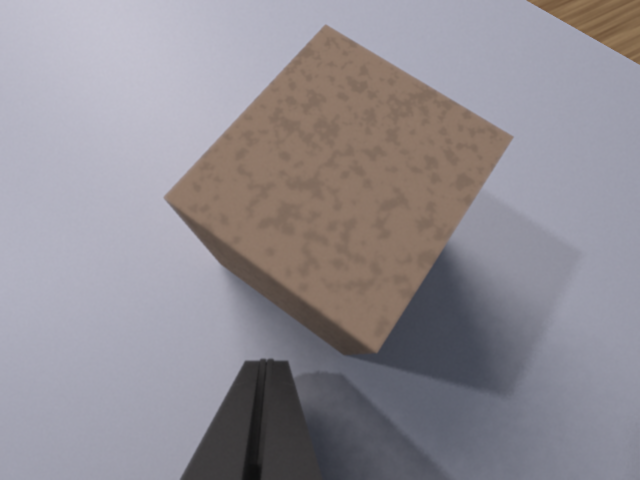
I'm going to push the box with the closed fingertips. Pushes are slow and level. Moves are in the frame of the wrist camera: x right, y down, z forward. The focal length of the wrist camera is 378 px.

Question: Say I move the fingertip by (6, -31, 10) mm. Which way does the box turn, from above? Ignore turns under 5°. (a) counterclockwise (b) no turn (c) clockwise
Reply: c

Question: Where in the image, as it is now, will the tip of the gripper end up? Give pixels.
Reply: (290, 268)

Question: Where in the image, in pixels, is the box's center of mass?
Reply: (335, 214)

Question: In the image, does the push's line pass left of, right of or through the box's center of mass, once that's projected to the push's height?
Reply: Left of it
